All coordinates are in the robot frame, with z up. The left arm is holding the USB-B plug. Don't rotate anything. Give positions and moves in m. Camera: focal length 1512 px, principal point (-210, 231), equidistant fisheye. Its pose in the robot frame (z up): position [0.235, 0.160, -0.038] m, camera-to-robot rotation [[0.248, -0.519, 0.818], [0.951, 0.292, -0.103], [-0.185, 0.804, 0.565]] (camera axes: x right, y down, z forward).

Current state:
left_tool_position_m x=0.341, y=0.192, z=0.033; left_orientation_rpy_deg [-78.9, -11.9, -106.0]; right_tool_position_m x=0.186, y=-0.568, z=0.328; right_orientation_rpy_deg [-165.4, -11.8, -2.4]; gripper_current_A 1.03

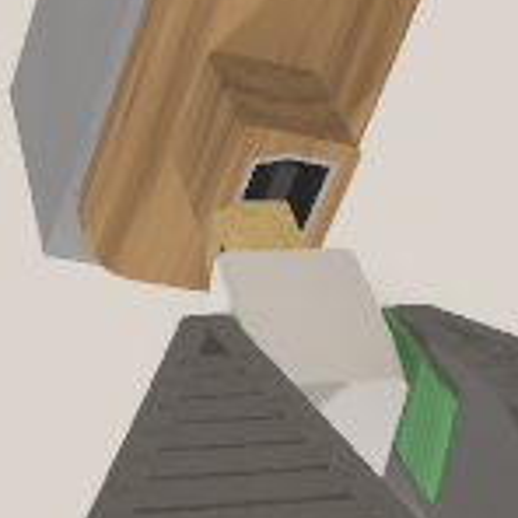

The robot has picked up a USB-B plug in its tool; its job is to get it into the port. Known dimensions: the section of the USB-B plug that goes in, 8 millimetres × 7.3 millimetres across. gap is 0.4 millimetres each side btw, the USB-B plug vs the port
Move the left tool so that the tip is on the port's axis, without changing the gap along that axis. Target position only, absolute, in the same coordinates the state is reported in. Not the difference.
x=0.343, y=0.198, z=0.033
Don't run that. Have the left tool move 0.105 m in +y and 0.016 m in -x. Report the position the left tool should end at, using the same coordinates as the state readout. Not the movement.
x=0.325, y=0.297, z=0.033
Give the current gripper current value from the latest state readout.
1.03 A
